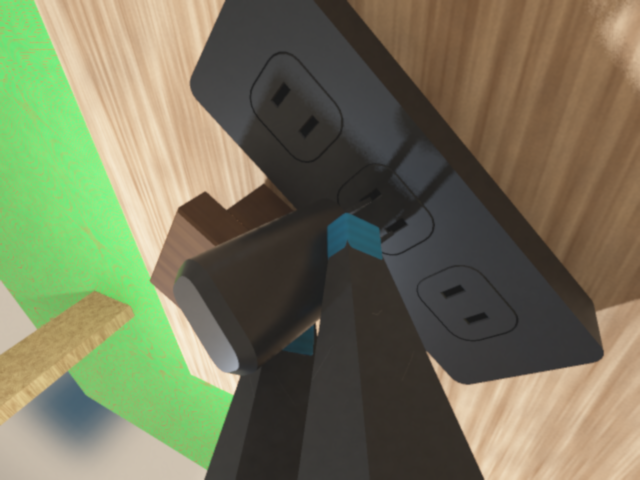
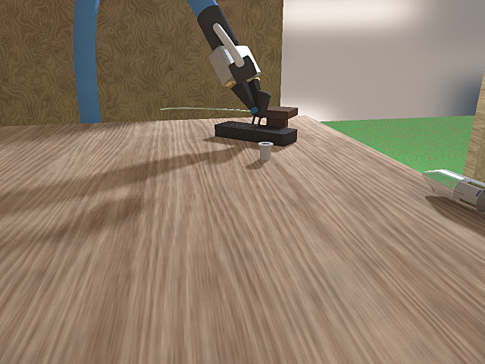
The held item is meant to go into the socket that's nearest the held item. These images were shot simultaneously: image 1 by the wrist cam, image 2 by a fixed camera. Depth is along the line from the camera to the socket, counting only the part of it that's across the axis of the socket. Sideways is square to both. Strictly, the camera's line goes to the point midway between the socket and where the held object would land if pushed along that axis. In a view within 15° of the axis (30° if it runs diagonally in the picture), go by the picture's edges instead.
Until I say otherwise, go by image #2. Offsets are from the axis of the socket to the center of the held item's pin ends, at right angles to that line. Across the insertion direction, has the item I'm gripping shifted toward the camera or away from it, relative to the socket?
It has shifted away from the camera.

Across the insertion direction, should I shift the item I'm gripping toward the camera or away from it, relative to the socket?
I should shift it toward the camera.

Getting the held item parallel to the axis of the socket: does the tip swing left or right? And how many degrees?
15° right

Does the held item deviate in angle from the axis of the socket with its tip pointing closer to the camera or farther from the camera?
farther

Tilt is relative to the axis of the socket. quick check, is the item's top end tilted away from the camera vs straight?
no
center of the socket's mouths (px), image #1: (383, 212)
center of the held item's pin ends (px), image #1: (376, 219)
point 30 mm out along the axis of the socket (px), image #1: (347, 266)
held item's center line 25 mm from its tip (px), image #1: (327, 249)
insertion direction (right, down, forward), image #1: [0.44, -0.52, 0.73]
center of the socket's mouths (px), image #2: (254, 127)
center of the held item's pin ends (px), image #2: (255, 125)
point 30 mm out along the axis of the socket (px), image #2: (254, 110)
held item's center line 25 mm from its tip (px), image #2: (258, 112)
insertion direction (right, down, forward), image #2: [0.01, 0.94, 0.34]
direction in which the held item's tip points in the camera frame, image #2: [-0.25, 0.89, 0.38]
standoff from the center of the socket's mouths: 2.0 mm
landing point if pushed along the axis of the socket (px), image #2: (255, 126)
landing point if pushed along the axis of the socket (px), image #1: (378, 216)
